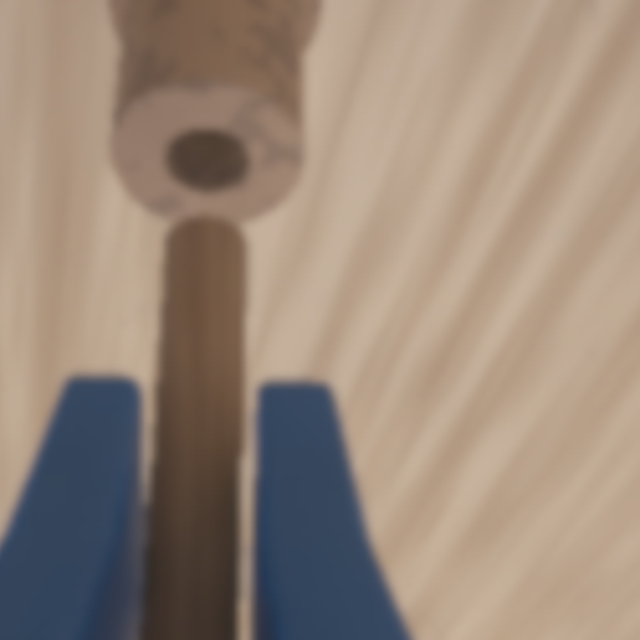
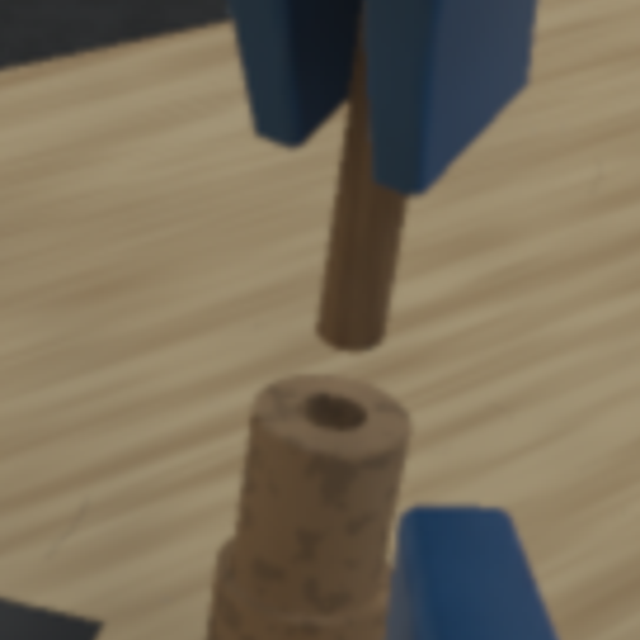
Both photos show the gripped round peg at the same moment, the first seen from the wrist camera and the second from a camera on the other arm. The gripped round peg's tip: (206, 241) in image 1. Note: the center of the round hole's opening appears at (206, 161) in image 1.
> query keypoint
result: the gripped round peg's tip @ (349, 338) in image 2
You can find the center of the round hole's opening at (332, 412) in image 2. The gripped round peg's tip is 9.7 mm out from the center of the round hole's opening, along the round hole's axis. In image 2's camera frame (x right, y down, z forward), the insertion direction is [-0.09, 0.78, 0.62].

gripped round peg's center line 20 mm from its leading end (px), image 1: (199, 400)
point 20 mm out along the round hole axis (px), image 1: (199, 310)
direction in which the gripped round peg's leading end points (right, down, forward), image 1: [0.02, -0.86, 0.52]
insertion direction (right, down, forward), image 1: [0.03, -0.86, 0.51]
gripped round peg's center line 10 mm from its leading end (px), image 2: (361, 263)
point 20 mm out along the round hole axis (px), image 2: (357, 264)
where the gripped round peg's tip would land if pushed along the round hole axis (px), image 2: (337, 407)
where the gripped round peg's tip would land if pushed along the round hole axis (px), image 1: (209, 172)
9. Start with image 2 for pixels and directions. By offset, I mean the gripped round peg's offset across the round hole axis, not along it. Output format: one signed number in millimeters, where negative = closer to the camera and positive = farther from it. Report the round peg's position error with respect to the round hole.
1.4
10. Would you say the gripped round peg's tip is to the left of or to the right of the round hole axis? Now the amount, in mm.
0.5 mm right
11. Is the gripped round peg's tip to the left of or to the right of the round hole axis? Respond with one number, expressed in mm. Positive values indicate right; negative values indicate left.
0.5
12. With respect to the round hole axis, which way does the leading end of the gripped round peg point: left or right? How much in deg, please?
1° right
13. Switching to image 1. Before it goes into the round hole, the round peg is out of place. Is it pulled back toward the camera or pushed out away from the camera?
Pushed out
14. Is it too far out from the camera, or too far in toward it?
Too far out from the camera, 1.5 mm.
